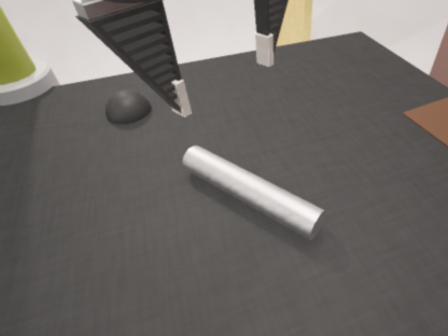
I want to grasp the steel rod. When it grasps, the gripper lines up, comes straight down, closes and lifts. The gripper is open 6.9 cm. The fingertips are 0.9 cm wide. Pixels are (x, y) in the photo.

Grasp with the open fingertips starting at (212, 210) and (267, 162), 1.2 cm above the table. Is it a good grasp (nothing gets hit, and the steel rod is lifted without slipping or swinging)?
Yes
